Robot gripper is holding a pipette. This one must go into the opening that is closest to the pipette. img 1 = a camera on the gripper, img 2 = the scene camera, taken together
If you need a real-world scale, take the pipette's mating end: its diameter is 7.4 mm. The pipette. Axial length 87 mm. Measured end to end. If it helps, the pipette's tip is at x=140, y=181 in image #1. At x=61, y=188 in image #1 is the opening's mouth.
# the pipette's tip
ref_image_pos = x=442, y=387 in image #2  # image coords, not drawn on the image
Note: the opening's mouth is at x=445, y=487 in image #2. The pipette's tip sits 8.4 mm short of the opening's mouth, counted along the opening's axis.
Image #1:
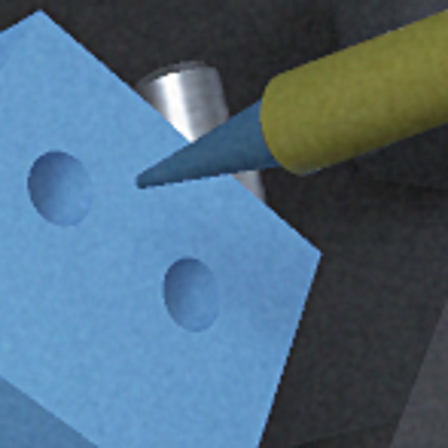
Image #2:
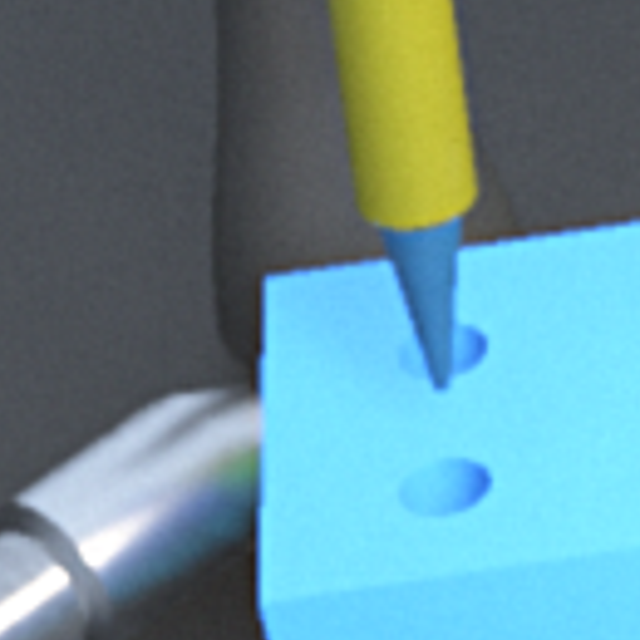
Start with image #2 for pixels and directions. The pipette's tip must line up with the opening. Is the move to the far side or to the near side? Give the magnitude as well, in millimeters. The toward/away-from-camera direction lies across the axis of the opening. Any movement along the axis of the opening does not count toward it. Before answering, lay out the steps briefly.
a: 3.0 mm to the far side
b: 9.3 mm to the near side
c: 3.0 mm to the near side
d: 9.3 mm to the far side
Image #2: tip at x=442, y=387, opening at x=445, y=487
Image #1: tip at x=140, y=181, opening at x=61, y=188
Let g be the gap along the axis, d the offset away from image #2's camera, and s the offset to the right in image #2
s ≈ 1.6 mm
In image #2 it looks 8.4 mm out along the axis: 0.79 g + 0.62 d = 8.4
In image #1 it looks 3.4 mm across the axis (down is positive): 0.82 d + 0.58 s = 3.4
Solving: g = 8.3 mm, d = 3.0 mm
=> c
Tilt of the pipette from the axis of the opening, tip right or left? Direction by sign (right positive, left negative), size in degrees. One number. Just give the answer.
-4
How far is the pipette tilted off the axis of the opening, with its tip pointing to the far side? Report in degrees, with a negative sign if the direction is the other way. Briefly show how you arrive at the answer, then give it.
If it were straight, the pipette would be seen about 52° from end-on
It's seen about 59° from end-on
Its back end leans 59 - 52 = 7° to the far side, so its tip points to the near side
=> -7
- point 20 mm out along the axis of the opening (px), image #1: x=209, y=105
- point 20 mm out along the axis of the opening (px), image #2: x=405, y=306
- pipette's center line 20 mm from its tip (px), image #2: x=414, y=188
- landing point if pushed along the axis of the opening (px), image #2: x=458, y=462
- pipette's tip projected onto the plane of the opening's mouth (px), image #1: x=79, y=215
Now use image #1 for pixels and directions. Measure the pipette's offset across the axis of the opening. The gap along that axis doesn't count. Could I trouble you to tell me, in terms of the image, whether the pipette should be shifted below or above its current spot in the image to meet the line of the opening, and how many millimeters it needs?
Above, 3.3 mm
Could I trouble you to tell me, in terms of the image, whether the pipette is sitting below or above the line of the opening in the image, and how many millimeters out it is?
Below, 3.3 mm
